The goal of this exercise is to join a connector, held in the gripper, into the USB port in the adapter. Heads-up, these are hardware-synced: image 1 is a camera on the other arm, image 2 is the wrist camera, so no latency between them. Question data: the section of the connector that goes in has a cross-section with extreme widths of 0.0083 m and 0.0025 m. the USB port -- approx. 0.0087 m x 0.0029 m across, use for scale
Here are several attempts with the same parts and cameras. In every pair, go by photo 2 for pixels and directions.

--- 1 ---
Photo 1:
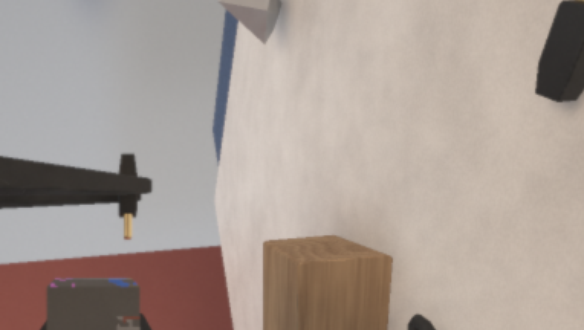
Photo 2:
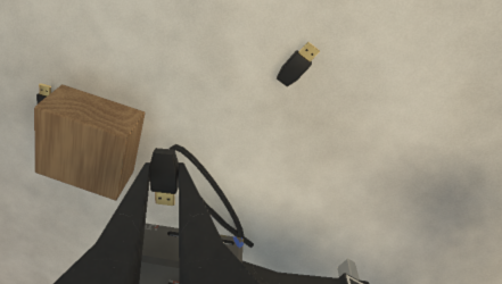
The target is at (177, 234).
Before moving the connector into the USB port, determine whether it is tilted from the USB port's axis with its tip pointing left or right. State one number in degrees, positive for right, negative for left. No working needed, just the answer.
2
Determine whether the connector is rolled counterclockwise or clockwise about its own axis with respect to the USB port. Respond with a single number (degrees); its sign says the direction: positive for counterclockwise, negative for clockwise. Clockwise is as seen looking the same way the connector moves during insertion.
-1
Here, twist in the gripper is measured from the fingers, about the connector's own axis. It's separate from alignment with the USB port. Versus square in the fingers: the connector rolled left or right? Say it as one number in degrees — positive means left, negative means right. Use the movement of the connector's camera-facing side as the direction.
12

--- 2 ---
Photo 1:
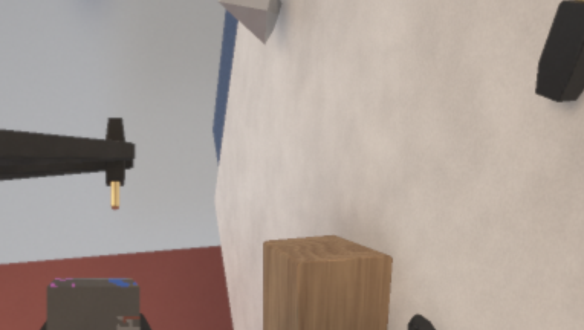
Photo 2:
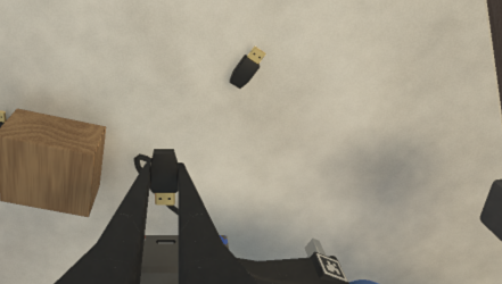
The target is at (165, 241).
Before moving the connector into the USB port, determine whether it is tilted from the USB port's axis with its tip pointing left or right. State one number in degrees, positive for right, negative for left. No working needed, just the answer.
0
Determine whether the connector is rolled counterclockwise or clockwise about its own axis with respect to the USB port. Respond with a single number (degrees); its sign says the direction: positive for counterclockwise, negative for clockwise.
0
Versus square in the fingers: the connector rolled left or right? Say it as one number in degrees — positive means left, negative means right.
0

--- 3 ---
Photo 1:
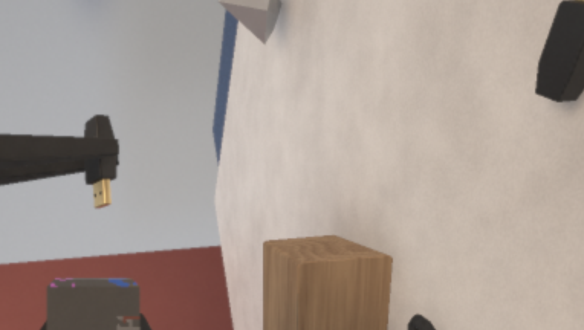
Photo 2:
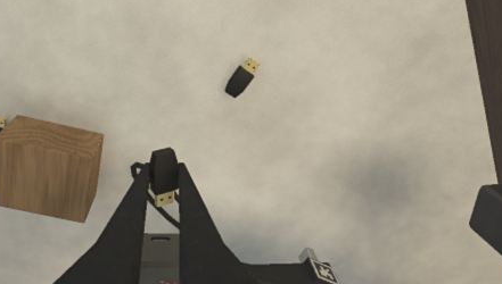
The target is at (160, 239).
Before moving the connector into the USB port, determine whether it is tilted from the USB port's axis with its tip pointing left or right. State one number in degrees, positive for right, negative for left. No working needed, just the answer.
1
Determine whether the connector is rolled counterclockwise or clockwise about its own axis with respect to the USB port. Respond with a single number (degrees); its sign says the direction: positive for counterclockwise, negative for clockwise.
27
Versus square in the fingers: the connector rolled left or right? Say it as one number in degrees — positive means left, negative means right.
-27

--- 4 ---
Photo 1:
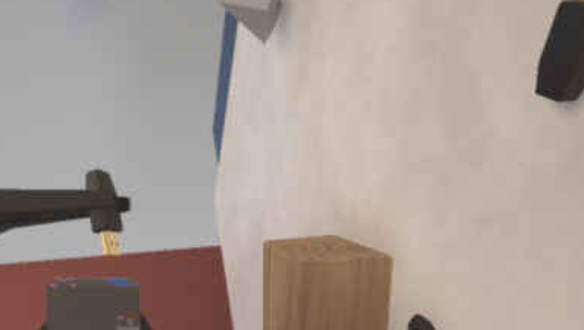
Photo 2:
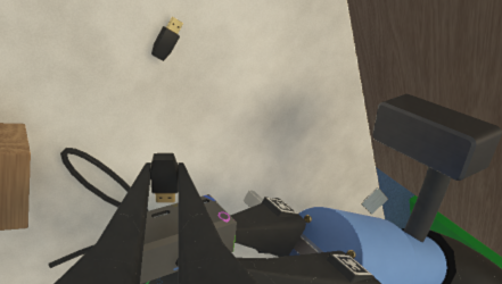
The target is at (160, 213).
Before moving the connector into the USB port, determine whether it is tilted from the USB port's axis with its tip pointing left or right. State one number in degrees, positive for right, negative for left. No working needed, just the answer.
1
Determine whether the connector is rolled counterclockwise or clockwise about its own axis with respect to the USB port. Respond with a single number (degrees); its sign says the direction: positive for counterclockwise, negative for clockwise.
-25
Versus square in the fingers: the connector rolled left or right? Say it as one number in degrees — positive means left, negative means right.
0

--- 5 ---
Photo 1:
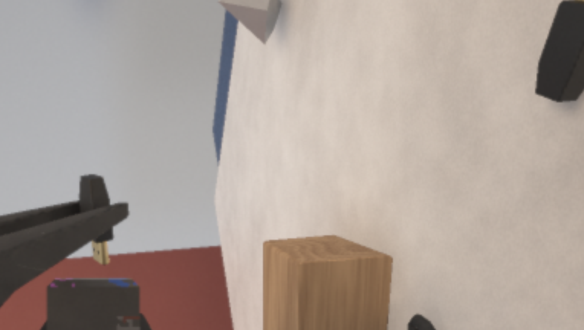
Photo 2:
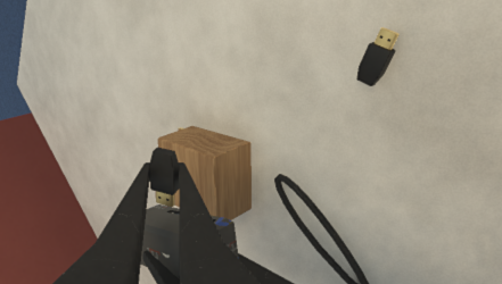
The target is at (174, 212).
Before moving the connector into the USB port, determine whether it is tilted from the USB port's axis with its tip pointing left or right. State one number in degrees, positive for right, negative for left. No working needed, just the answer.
-7
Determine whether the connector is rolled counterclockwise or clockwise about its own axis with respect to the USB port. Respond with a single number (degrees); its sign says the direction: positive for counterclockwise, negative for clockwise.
23
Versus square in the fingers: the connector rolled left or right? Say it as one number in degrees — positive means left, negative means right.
25

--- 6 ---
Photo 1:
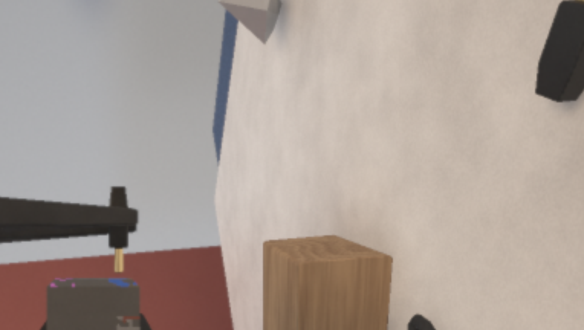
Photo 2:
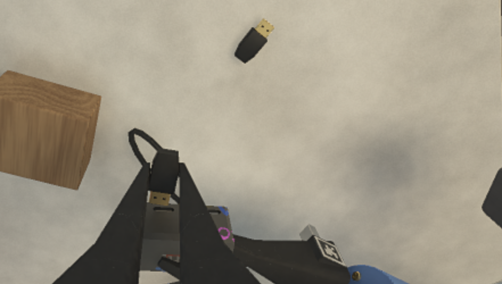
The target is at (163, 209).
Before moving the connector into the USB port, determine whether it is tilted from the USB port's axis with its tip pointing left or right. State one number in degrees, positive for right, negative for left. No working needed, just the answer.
-6
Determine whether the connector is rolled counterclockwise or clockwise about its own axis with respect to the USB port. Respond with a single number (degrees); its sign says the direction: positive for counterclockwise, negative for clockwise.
0
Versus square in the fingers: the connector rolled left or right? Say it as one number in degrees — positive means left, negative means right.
0
